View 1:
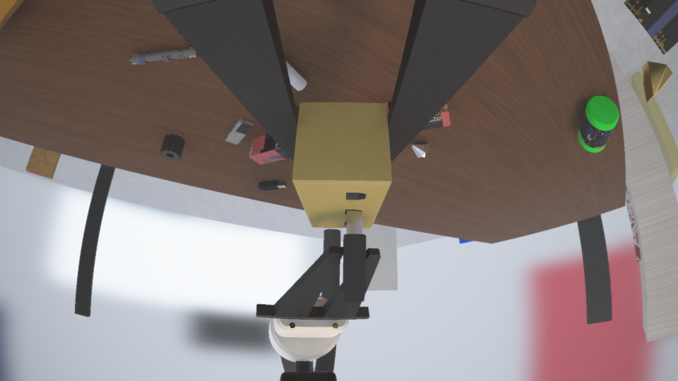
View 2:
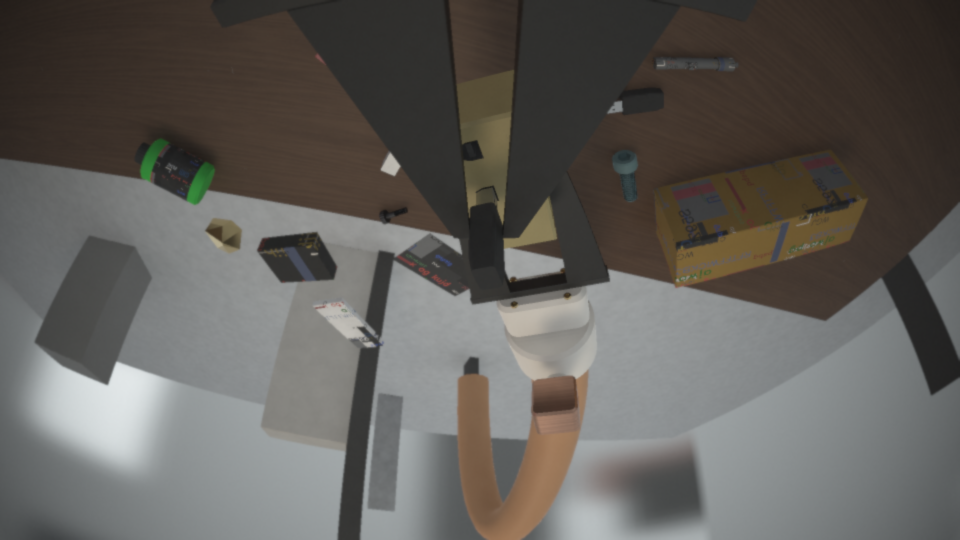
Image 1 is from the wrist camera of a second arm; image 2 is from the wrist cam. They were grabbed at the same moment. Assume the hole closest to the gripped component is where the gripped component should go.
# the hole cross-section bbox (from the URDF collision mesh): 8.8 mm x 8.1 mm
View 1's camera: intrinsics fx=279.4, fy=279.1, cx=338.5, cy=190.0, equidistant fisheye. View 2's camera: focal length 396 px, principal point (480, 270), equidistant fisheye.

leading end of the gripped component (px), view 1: (354, 212)
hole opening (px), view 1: (353, 212)
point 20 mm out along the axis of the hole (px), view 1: (353, 253)
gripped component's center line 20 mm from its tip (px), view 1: (354, 254)
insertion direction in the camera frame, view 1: [0.01, -0.93, 0.36]
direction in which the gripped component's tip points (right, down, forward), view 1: [0.01, -0.93, 0.36]
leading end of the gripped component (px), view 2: (486, 196)
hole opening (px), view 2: (487, 195)
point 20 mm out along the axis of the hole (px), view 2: (487, 230)
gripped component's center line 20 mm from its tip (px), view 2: (486, 231)
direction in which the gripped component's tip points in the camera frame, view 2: [0.00, -0.79, 0.61]
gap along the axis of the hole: 0.2 mm
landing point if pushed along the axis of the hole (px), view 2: (486, 195)
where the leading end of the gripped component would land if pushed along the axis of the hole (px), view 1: (354, 212)
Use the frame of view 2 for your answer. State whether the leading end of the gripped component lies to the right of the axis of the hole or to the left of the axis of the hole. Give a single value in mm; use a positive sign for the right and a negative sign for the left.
-0.2
